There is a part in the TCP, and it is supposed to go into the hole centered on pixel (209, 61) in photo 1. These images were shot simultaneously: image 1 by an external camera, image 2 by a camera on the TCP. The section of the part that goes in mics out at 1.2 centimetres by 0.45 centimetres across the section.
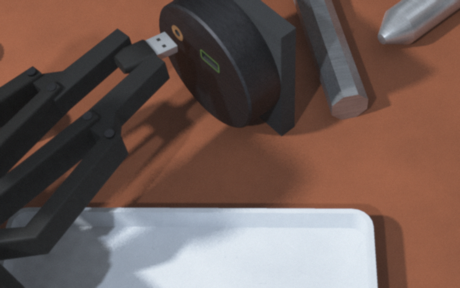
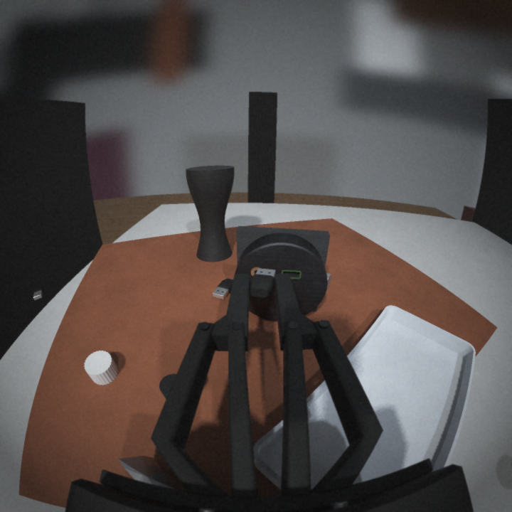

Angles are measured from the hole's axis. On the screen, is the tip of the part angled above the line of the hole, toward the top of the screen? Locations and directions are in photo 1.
No
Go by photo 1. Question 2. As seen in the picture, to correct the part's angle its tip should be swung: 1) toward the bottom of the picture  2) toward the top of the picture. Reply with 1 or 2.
2
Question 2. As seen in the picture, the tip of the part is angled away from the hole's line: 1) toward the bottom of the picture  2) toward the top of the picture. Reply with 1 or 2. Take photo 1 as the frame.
1
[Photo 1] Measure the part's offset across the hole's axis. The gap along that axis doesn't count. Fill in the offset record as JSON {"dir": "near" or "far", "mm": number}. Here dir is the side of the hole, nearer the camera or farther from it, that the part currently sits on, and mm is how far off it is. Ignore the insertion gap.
{"dir": "far", "mm": 5.5}
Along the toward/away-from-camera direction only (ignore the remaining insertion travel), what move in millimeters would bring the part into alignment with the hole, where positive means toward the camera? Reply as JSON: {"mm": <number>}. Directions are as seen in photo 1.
{"mm": 5.5}
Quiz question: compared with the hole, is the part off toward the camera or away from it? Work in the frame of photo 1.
Away from it
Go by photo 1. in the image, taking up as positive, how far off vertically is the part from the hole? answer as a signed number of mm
+18.3 mm
